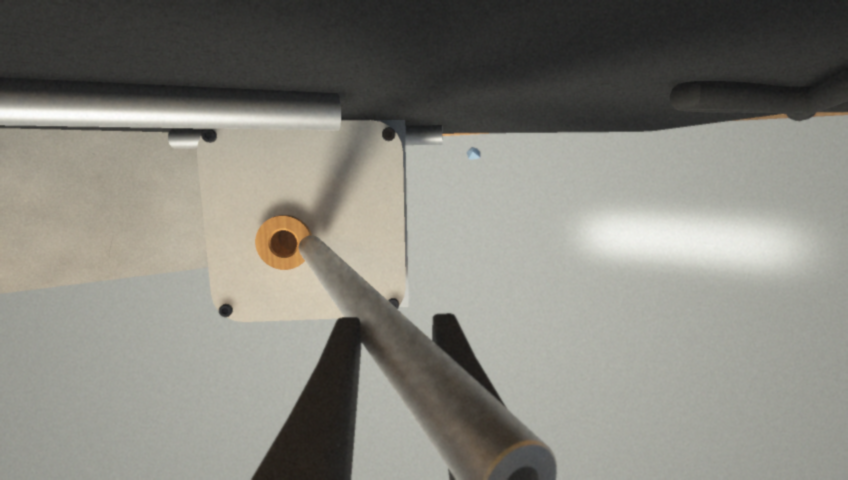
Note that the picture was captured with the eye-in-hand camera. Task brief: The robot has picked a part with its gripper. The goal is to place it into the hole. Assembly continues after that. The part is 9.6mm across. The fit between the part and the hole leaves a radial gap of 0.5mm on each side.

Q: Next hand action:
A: Tilt the part's rear end 19° to the left, pivoting on its tip. Shift the part 11.2 mm to the left and 1.3 mm toward the top of the picture. Then guide it straight in.
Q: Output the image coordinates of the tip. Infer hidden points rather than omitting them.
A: [311, 247]
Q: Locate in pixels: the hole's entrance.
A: [283, 243]
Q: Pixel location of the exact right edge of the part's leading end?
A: [323, 246]
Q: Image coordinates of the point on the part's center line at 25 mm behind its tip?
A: [322, 260]
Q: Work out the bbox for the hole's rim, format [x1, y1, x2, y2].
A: [269, 230, 296, 256]
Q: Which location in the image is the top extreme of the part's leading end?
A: [310, 235]
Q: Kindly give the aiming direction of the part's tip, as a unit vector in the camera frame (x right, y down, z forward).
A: [-0.40, -0.15, 0.91]
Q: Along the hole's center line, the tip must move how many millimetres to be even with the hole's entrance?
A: 2.6 mm
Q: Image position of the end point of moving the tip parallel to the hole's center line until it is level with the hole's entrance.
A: [312, 246]
